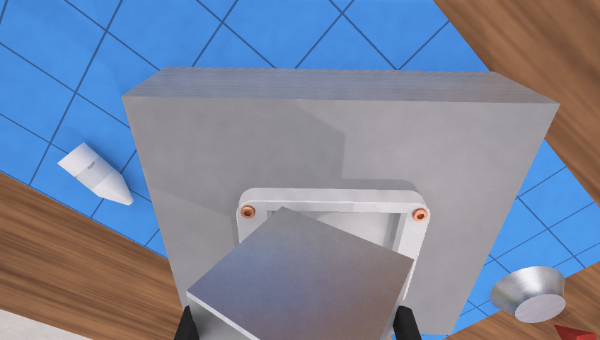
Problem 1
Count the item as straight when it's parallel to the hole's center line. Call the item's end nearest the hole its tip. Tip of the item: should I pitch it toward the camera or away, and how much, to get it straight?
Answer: Toward, 7°

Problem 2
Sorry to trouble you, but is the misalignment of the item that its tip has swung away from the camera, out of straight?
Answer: Yes

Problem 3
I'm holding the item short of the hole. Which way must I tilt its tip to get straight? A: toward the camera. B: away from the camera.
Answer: A

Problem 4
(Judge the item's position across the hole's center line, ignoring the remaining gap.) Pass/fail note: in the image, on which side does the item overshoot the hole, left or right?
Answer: Right

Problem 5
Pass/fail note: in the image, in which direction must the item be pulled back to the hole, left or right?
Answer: Left

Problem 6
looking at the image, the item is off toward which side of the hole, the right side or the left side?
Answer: the right side

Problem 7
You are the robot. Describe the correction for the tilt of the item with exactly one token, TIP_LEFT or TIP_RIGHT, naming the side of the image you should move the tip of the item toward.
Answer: TIP_LEFT

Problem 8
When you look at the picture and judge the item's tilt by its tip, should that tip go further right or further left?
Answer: The tip should go further left.

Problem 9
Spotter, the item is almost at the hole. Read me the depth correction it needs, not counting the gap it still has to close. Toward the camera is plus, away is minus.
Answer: -8.8 mm

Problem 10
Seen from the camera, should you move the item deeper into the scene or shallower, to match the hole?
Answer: Deeper

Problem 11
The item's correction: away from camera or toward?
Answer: Away from the camera.
